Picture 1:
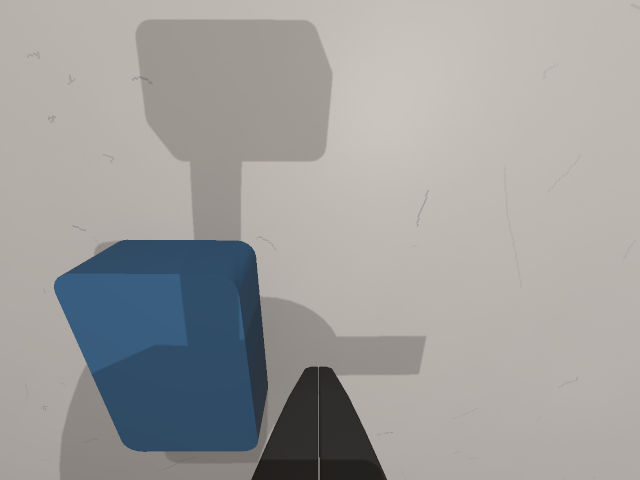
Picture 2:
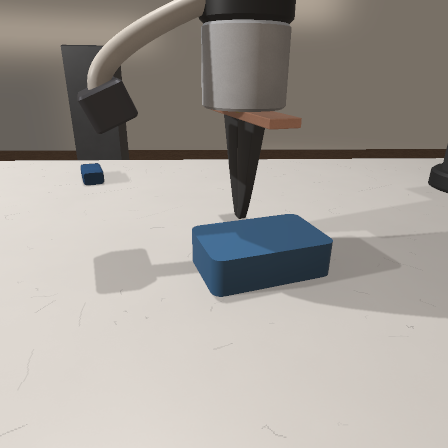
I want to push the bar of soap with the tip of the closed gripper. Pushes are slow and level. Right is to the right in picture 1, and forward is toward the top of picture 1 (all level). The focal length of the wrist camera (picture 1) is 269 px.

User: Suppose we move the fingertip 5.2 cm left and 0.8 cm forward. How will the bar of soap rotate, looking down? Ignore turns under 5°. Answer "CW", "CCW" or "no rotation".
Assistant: no rotation

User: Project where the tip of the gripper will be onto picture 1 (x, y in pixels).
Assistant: [180, 356]

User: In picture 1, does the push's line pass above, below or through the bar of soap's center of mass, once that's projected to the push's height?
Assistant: Through it
